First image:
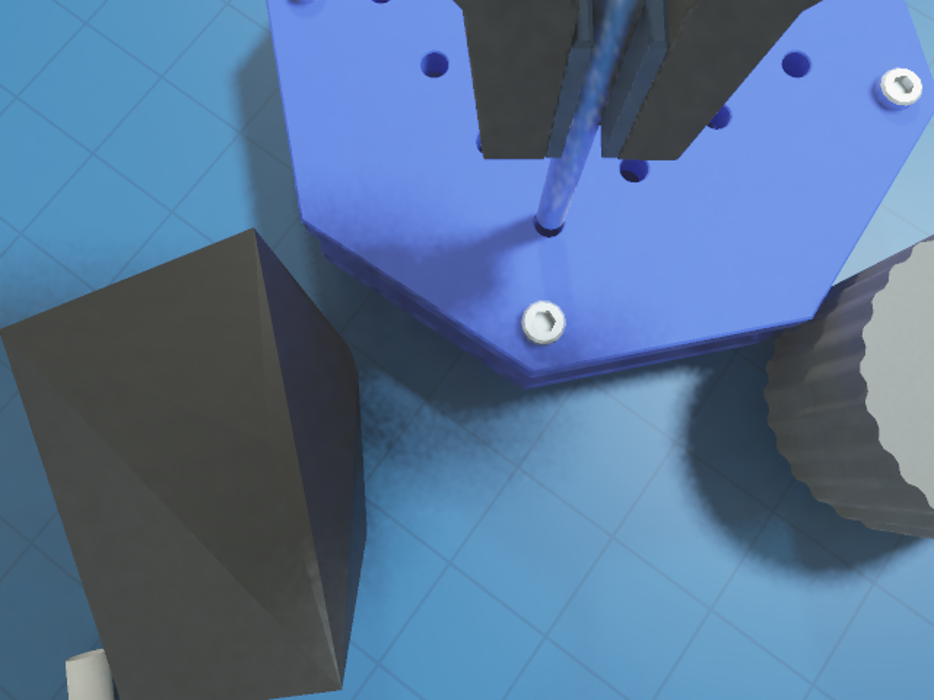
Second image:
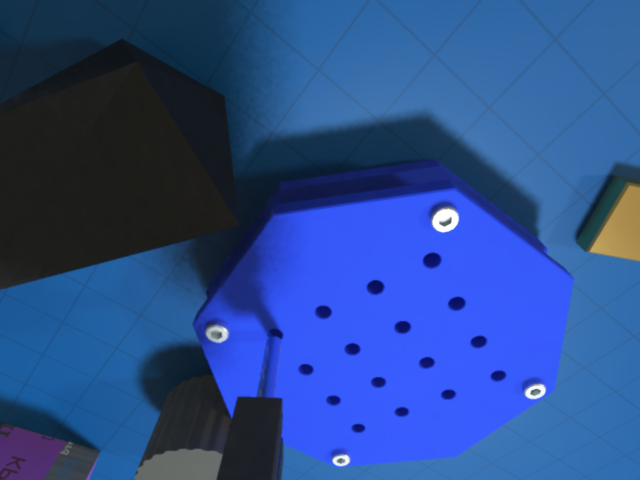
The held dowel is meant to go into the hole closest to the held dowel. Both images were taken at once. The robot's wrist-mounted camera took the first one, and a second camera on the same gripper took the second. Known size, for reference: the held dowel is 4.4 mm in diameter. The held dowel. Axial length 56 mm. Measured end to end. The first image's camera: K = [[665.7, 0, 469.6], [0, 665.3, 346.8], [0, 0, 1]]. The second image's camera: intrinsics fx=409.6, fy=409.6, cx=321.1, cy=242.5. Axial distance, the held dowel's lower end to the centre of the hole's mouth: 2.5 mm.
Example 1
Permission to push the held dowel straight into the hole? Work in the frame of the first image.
Yes. It's lined up and straight, so slide it straight in.
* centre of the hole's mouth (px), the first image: x=549, y=222
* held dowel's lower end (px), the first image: x=550, y=216
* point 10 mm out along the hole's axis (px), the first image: x=556, y=197
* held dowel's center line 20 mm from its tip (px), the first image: x=569, y=157
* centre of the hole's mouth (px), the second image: x=274, y=335
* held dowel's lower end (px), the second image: x=274, y=341
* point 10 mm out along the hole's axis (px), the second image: x=270, y=360
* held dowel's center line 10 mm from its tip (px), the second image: x=270, y=367
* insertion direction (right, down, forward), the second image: [0.01, -0.50, 0.86]
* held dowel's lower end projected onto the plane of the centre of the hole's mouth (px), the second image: x=275, y=335
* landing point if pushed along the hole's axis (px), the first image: x=548, y=222
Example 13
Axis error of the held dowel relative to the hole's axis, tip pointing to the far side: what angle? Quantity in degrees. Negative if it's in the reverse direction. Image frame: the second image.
0
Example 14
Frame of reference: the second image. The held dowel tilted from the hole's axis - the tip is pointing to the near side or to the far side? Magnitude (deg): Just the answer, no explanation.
0 deg
